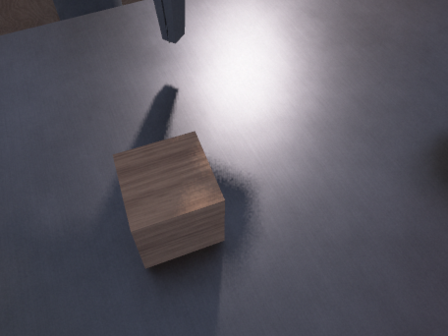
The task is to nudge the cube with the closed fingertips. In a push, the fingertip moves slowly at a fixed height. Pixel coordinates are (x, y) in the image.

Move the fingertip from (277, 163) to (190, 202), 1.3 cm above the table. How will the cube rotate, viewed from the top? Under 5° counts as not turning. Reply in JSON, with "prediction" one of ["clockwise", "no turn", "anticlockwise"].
{"prediction": "no turn"}
